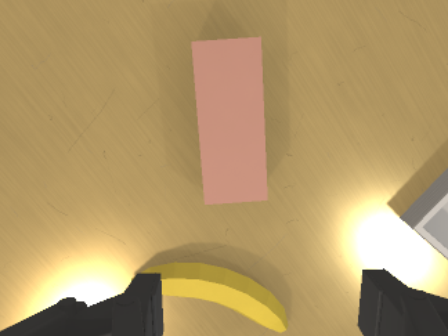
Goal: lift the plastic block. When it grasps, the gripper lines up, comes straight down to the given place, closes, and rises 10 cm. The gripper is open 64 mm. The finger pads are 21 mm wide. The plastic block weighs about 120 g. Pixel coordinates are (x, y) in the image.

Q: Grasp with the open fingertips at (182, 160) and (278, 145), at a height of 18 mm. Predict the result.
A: It's held firmly, and lifts cleanly.
